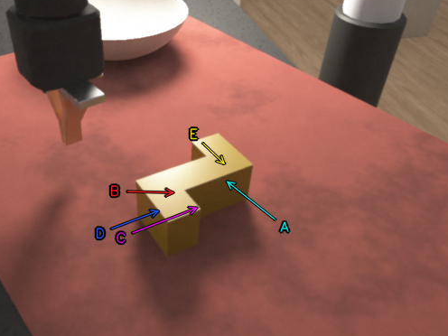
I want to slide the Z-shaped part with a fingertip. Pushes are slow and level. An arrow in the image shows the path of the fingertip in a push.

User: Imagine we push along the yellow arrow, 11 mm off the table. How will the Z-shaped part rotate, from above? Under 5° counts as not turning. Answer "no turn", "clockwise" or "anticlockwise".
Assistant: clockwise
